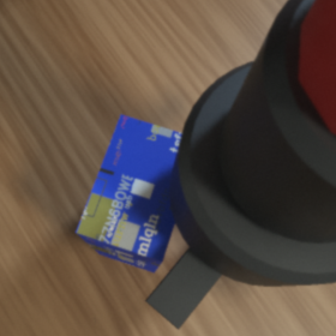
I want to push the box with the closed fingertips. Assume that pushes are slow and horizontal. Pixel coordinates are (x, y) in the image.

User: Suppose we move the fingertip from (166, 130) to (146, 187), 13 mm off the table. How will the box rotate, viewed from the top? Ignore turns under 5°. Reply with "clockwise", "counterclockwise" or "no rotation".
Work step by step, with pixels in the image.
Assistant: In the image, it goes mostly down.
The center of mass is at (140, 208). Projected to the push's height, it's at (140, 219).
The push's line passes through the center of mass.
Pushing down, through the center of mass, slides it with almost no turn.
Answer: no rotation
